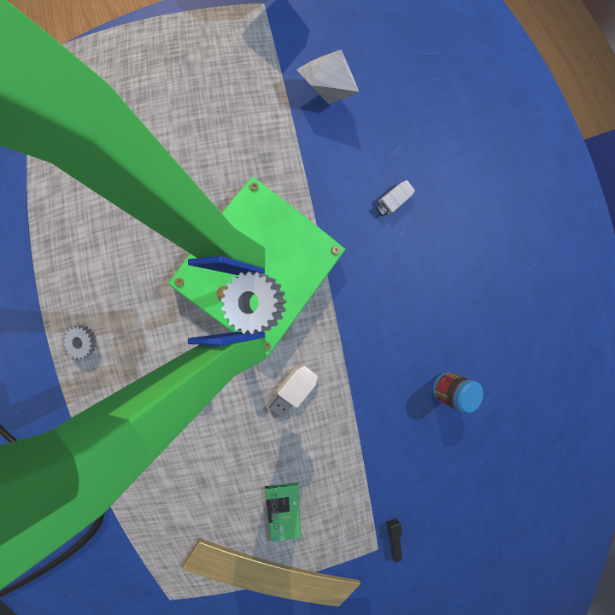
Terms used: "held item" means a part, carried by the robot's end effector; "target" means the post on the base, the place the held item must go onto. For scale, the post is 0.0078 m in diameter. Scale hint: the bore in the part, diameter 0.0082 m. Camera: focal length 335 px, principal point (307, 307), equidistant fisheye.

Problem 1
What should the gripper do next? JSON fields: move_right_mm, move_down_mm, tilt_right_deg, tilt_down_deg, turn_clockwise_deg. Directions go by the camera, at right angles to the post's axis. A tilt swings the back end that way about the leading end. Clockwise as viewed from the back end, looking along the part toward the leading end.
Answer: {"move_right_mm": -13.9, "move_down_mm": -3.5, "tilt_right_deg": 28, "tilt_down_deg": 3, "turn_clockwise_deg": 0}
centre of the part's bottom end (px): (259, 303)
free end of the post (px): (224, 293)
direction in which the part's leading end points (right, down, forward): [0.26, 0.01, 0.97]
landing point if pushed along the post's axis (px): (254, 301)
